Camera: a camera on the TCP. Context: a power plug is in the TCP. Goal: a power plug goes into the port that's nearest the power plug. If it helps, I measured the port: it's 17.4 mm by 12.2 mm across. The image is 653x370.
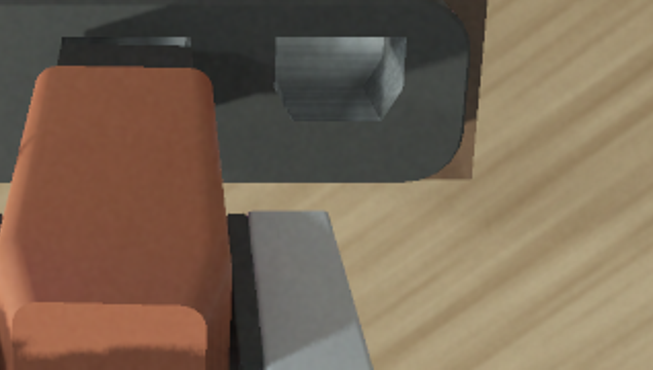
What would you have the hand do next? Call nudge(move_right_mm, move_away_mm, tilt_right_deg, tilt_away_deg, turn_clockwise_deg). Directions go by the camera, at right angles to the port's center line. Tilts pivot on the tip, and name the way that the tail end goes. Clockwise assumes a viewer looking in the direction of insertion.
nudge(0.0, 0.1, 2, -3, 0)
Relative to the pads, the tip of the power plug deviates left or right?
Right
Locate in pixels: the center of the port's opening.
(126, 79)
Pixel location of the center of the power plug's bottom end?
(126, 85)
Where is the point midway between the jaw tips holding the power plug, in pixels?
(114, 238)
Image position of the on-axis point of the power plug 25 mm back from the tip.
(119, 193)
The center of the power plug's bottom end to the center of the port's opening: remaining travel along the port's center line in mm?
1.8 mm
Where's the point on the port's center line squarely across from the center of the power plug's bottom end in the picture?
(126, 85)
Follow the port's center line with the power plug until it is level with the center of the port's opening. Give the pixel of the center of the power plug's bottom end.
(126, 79)
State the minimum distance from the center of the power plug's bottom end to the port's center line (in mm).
0.1
